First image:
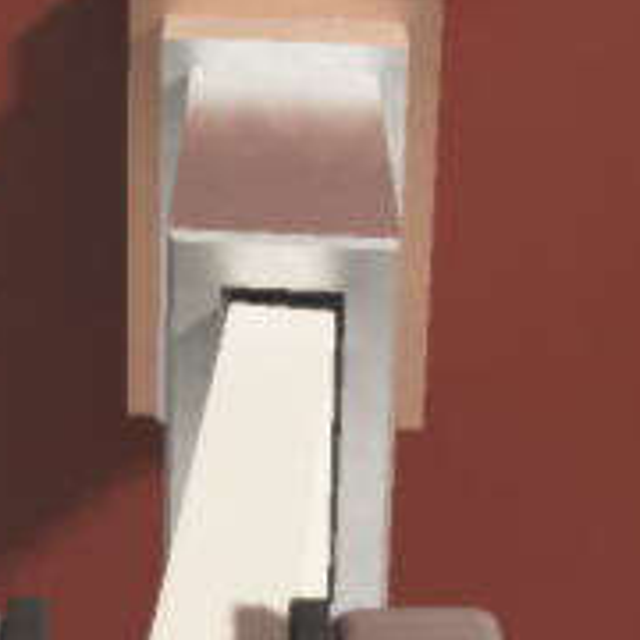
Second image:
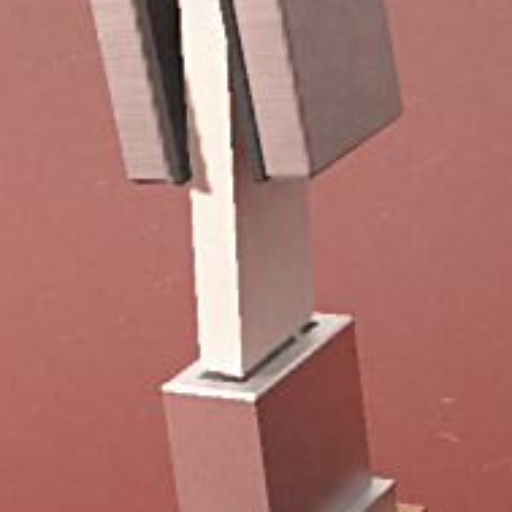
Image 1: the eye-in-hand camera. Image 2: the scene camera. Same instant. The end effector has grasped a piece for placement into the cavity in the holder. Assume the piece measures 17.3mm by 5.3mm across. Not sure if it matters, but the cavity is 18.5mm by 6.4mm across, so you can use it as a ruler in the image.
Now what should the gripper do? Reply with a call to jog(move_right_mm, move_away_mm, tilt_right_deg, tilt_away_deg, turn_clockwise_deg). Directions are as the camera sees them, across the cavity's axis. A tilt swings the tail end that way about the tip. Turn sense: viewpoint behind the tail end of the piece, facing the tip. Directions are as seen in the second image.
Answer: jog(0.1, -0.1, -4, 3, 1)
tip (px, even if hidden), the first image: [280, 452]
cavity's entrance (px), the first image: [278, 448]
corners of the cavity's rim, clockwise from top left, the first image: [220, 285], [345, 291], [334, 603], [215, 596]
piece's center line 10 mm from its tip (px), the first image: [260, 585]
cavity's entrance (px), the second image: [259, 349]
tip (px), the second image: [258, 346]
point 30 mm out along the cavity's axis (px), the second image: [226, 100]
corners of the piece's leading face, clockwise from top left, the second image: [208, 371], [275, 317], [306, 323], [240, 377]
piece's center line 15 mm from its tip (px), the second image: [253, 225]
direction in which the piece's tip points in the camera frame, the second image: [0.05, 0.91, 0.40]
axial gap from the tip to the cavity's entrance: 0.4 mm
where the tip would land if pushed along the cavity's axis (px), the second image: [258, 349]
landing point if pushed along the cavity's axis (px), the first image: [280, 448]
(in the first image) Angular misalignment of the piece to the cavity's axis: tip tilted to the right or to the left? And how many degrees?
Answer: 5° right
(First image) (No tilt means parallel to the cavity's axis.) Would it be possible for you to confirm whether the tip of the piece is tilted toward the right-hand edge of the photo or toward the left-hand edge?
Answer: It is tilted toward the right-hand edge.
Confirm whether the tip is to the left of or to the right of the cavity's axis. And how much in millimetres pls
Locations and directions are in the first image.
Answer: 0.1 mm right
